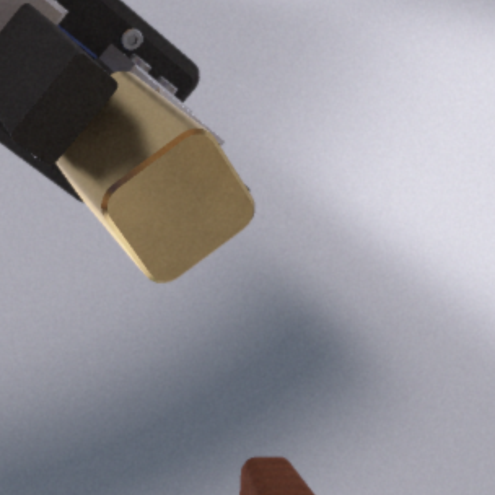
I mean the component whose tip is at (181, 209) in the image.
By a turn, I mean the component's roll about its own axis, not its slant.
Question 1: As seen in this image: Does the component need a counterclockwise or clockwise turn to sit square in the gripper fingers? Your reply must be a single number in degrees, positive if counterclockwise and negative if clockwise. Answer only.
15
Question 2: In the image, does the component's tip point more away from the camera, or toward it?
Toward
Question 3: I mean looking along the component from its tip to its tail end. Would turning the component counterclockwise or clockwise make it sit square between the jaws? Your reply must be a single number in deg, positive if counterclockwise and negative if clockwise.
15
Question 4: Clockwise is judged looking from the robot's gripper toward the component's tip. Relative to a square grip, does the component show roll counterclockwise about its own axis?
Yes
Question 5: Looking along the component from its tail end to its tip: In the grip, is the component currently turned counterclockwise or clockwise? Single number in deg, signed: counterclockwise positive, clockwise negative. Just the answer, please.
15
